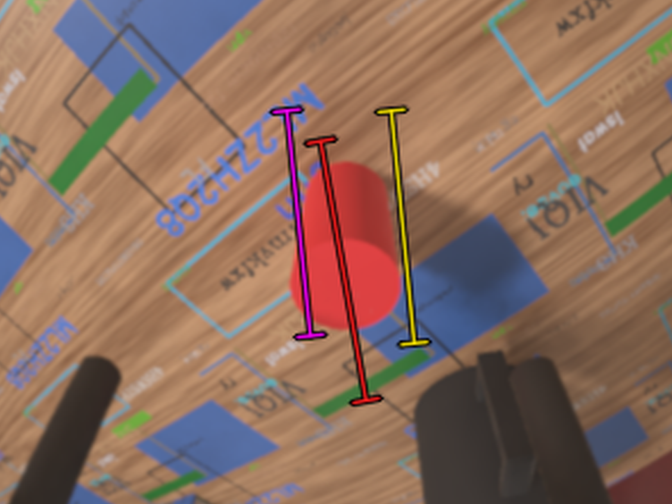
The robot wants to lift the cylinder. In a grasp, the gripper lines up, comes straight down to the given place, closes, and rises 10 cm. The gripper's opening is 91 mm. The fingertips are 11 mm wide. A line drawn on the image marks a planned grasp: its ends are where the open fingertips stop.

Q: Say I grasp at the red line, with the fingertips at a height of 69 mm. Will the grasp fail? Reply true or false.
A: true
